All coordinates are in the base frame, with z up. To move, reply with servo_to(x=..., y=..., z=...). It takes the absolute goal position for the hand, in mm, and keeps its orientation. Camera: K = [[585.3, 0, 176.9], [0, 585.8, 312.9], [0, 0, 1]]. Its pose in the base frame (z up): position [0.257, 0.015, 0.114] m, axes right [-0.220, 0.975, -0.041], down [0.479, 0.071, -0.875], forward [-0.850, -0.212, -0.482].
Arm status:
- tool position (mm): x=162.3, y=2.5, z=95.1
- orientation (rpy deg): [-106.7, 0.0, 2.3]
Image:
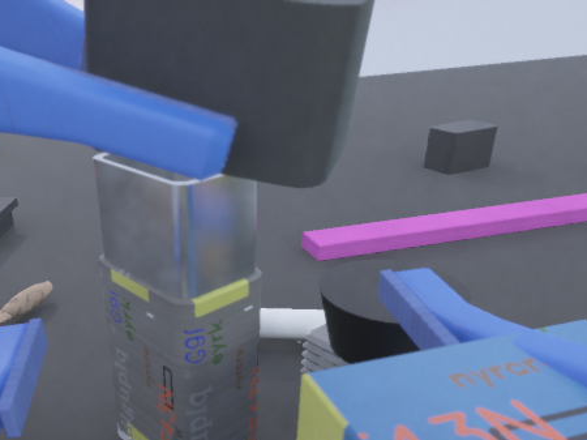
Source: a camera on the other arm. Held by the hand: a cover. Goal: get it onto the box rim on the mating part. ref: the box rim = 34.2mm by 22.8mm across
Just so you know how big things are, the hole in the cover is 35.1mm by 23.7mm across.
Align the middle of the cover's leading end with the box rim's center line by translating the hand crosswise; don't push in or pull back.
servo_to(x=131.0, y=-12.9, z=95.1)
